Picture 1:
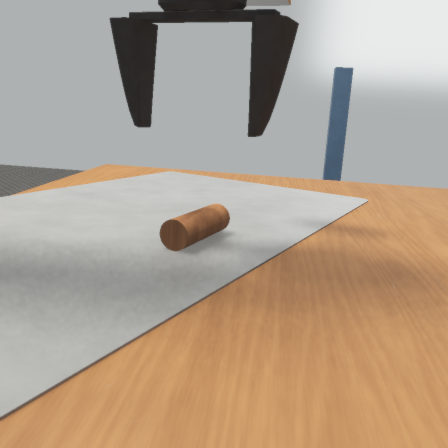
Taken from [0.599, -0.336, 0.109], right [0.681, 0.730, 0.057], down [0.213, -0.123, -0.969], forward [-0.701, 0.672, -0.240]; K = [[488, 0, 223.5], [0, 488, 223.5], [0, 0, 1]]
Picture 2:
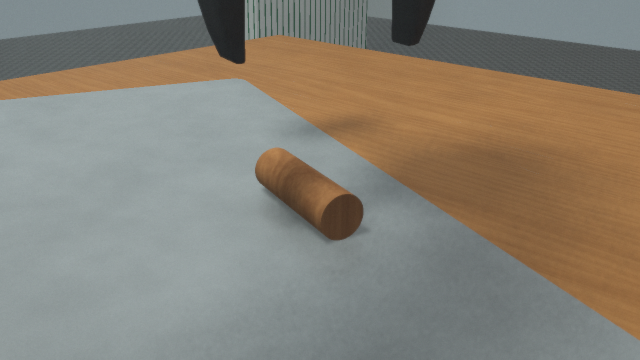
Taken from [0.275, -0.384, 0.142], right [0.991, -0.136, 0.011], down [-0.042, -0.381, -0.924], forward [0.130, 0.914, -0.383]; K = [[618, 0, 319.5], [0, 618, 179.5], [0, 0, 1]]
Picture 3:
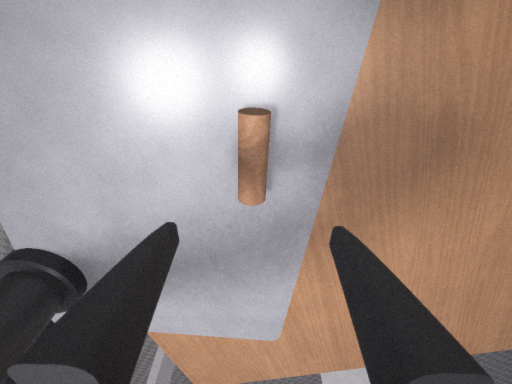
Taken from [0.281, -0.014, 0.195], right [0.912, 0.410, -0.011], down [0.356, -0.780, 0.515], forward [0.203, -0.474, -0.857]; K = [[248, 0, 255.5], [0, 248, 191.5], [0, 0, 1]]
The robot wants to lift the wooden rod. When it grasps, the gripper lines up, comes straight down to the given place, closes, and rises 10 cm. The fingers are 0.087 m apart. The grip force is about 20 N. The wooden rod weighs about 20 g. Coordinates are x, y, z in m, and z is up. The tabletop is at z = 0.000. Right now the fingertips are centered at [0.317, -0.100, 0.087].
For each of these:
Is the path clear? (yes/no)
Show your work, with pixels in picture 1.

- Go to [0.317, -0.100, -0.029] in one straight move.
Path of the gripper's tip: [196, 131] to [189, 279]
Height above the table: 0.087 m to -0.029 m
After 0.088 m, a finger hits the table at [240, 256].
Answer: no
